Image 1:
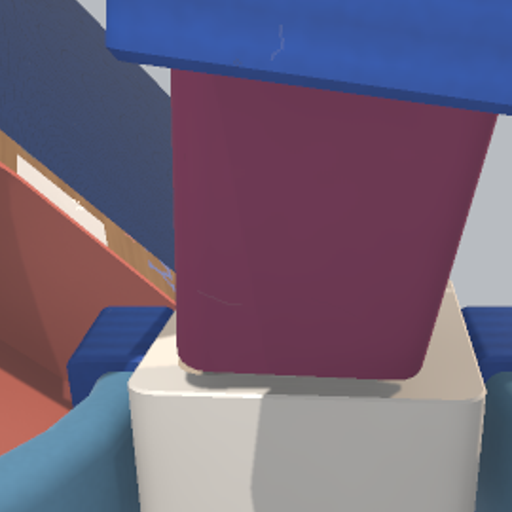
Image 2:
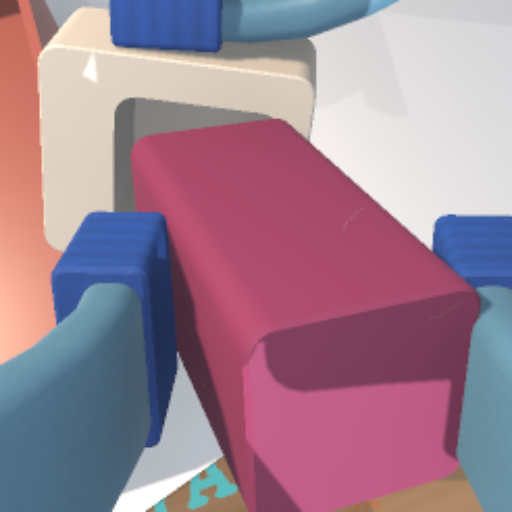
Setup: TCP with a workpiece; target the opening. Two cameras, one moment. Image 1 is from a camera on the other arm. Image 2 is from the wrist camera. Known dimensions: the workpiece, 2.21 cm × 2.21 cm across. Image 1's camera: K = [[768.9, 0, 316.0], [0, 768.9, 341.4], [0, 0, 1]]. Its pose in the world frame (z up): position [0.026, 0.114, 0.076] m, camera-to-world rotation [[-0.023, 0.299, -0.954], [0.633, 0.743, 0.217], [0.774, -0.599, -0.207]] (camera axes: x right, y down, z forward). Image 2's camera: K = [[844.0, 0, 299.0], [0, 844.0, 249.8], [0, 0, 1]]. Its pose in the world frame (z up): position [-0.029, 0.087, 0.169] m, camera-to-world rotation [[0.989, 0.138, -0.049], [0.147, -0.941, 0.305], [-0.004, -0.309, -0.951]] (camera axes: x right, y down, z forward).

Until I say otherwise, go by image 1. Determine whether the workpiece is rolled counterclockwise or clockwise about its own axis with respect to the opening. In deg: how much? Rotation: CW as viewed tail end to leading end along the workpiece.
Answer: Counterclockwise, 7 degrees
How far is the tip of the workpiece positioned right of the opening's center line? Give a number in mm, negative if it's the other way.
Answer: 0
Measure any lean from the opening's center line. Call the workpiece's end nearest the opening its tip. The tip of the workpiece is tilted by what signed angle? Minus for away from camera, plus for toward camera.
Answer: -22°
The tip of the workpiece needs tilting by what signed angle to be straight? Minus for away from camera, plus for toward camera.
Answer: +22°
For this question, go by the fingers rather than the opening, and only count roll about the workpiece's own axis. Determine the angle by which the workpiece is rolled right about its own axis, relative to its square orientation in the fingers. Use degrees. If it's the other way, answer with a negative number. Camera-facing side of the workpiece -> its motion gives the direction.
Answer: 1
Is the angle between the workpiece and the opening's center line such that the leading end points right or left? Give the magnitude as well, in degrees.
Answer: Left, 6 degrees
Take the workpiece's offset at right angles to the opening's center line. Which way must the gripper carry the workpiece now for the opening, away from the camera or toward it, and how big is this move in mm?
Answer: Away from the camera, 4 mm.
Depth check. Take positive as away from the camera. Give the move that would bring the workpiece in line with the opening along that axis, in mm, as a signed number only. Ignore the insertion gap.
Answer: +4
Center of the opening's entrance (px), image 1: (304, 330)
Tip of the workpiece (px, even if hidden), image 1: (299, 295)
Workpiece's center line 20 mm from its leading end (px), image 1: (323, 107)
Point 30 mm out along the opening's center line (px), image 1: (303, 20)
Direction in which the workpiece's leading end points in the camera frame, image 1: [-0.11, 0.71, 0.70]
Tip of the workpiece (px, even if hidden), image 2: (217, 202)
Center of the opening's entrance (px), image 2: (194, 180)
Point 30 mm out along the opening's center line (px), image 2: (160, 307)
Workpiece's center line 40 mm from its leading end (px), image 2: (330, 362)
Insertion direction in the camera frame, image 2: [0.02, -0.54, 0.84]
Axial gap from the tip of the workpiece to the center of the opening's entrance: 5 mm
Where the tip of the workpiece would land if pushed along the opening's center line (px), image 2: (221, 184)
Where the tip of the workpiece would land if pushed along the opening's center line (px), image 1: (299, 344)
